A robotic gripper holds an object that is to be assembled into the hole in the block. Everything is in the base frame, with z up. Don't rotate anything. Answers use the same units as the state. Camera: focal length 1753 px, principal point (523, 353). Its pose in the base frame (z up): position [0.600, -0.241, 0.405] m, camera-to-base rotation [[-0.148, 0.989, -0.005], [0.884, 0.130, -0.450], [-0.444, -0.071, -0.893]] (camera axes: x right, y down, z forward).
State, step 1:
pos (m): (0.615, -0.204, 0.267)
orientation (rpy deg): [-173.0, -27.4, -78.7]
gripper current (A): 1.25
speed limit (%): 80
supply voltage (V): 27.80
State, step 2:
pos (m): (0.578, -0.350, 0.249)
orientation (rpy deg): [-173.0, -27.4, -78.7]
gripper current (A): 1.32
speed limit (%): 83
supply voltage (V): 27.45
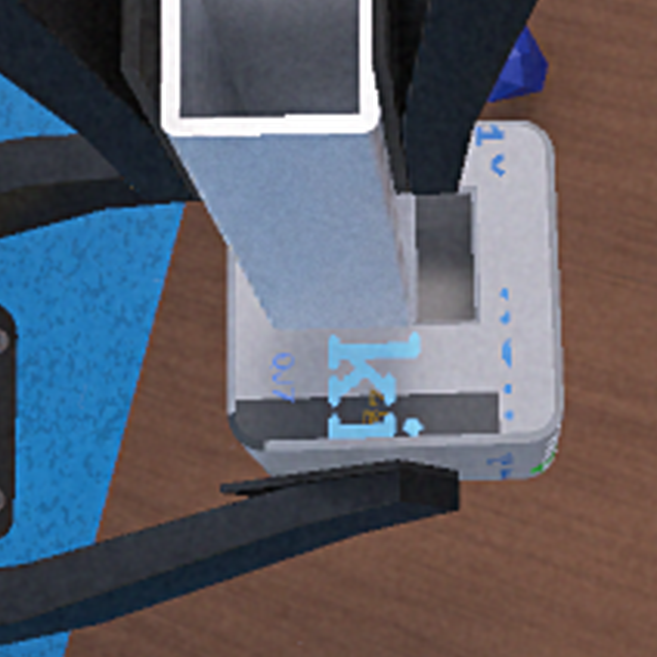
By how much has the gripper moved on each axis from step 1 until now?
(-0.037, -0.146, -0.018)

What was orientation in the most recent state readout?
[-173.0, -27.4, -78.7]
